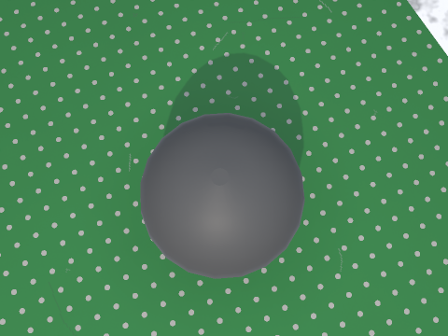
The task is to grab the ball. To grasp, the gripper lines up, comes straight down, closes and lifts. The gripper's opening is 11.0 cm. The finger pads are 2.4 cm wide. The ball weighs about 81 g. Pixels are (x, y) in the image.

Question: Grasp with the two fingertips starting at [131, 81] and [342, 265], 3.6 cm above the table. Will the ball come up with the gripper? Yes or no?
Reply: Yes
